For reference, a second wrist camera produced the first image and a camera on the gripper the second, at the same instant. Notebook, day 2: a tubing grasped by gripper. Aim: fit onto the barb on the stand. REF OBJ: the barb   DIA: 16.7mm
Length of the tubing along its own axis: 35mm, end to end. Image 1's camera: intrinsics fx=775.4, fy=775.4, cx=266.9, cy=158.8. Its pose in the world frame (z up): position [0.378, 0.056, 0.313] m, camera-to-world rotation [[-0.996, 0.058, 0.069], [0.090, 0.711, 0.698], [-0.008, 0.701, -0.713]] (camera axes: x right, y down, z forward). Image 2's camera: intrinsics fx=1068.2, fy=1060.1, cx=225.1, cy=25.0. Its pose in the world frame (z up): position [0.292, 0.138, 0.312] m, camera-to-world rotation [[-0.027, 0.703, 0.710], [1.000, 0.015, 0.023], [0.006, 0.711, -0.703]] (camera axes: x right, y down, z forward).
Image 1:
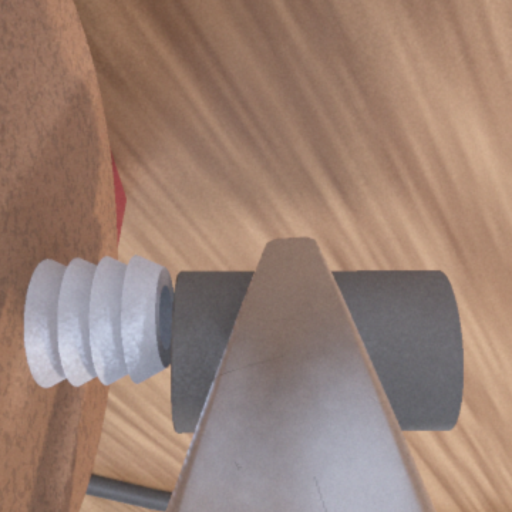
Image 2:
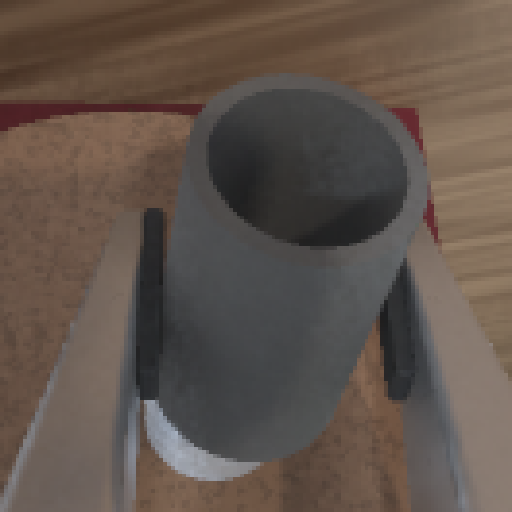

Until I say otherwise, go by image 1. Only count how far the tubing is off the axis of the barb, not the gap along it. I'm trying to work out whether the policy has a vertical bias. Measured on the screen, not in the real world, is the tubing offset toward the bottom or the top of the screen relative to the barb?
Bottom
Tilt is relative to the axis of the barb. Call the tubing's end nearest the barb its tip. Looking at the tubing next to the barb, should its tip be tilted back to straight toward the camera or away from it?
Its tip should be tilted back away from the camera.
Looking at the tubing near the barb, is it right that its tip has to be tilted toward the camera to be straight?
No
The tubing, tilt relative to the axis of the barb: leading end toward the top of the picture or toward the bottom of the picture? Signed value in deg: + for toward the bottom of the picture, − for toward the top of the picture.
-2.1
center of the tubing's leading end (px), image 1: [177, 350]
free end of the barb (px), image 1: [166, 317]
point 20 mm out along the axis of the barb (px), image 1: [318, 310]
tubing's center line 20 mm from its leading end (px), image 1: [329, 349]
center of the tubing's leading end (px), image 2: [244, 368]
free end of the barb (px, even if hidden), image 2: [216, 346]
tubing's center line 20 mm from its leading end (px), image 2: [277, 262]
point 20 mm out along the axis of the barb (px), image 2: [221, 244]
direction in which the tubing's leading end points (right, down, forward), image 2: [-0.14, 0.72, 0.68]
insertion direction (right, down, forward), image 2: [-0.03, 0.70, 0.71]
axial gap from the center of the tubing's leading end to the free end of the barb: 1 mm
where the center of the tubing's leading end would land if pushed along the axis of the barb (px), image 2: [244, 374]
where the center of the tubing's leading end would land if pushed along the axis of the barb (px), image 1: [167, 350]
